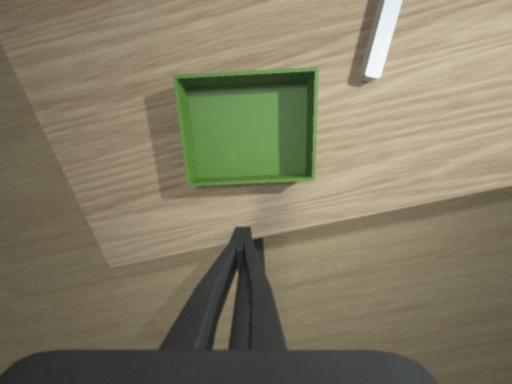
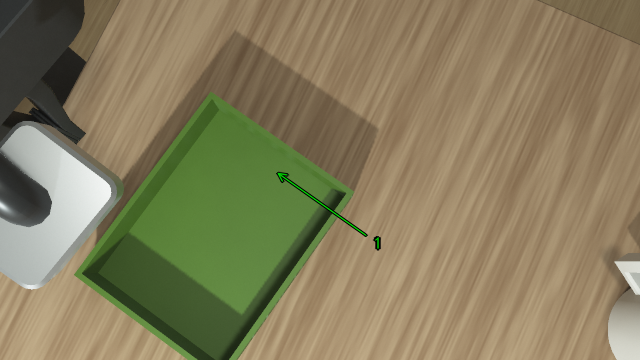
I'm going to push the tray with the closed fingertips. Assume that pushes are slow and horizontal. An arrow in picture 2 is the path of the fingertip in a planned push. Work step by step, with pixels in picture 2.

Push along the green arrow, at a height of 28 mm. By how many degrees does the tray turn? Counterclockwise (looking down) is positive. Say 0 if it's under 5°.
Center of mass: [220, 234]
Path: [366, 235] to [278, 173]
Looking along the push, its line passes 62 mm right of the center of mass.
Pushing on the right turns it counterclockwise.
Answer: 25
